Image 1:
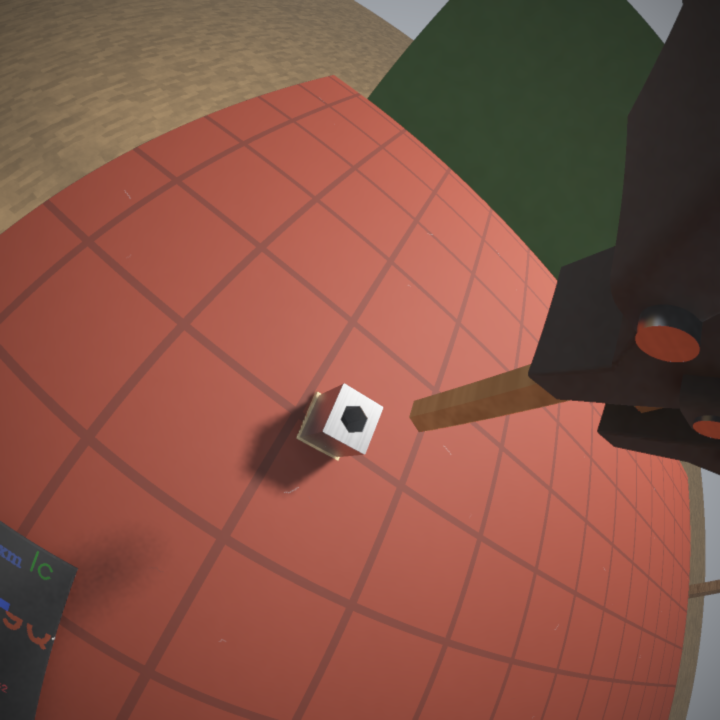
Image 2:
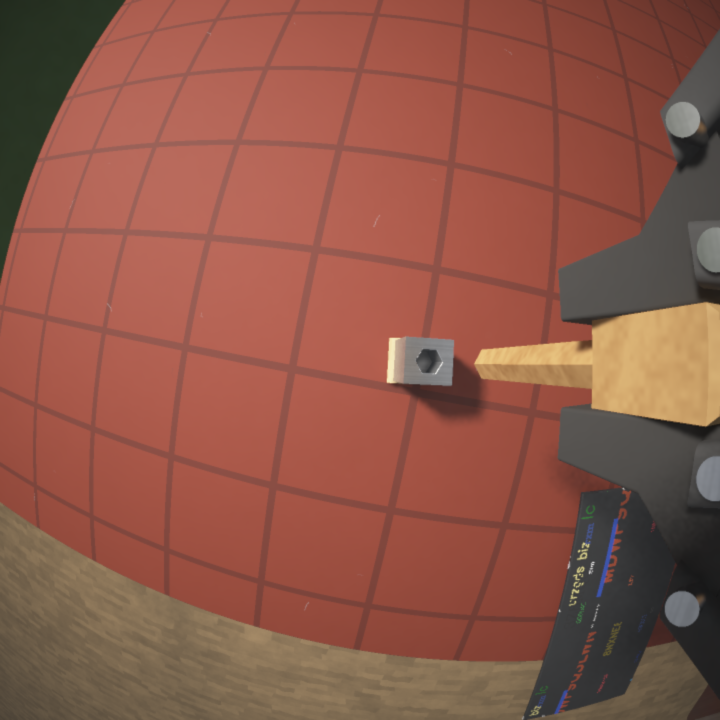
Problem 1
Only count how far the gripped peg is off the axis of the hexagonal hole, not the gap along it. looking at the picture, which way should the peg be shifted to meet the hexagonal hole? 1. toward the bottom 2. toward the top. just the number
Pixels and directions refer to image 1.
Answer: 2

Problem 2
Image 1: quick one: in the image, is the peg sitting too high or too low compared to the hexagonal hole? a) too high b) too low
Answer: b

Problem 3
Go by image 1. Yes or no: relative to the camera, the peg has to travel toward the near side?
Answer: No
